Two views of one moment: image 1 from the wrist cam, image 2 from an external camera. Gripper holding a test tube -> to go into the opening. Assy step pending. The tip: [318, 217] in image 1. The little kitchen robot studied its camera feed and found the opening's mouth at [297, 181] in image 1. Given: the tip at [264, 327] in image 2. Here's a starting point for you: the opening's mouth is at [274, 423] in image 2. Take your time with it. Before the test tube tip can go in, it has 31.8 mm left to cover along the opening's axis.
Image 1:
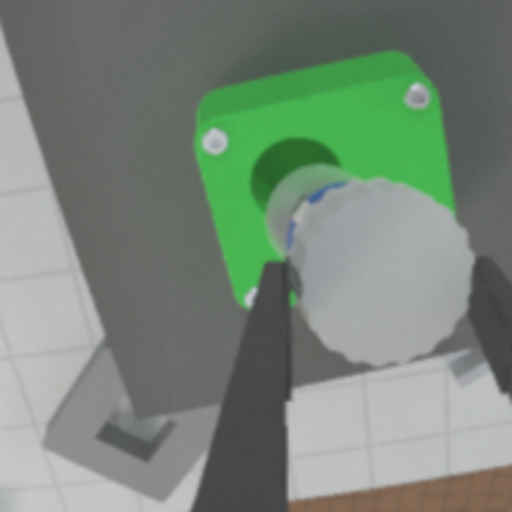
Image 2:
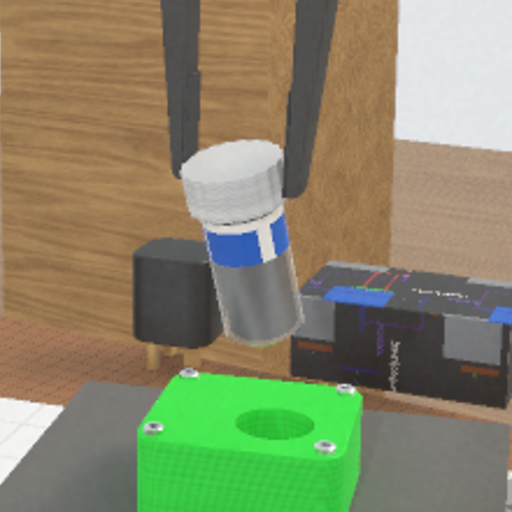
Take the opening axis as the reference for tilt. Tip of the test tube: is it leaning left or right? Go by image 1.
Left.
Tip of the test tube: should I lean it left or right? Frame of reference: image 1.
Right.
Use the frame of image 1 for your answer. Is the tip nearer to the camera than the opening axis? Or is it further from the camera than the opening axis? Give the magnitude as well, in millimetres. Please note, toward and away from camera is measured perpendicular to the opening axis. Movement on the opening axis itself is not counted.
Nearer, 3.8 mm
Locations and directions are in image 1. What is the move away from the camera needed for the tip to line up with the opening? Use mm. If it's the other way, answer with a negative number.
3.8
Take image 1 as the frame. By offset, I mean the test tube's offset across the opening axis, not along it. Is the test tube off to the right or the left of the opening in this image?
The right
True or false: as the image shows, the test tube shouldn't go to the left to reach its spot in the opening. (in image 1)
False
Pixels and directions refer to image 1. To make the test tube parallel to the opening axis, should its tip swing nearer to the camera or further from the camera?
Nearer
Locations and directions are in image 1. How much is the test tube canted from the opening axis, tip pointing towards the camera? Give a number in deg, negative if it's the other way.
-12
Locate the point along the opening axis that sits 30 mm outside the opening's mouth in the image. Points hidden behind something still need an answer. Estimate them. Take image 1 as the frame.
[308, 232]
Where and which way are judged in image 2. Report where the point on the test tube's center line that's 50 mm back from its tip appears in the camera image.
[234, 175]
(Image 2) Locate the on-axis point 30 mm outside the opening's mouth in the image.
[276, 329]
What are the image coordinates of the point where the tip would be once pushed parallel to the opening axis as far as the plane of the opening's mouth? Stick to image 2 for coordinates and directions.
[263, 427]
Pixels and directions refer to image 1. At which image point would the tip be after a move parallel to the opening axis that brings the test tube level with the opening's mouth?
[305, 165]
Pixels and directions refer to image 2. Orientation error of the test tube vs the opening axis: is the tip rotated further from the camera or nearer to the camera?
Further
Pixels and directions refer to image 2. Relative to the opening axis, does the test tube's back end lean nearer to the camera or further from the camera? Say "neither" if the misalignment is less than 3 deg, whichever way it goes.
Nearer
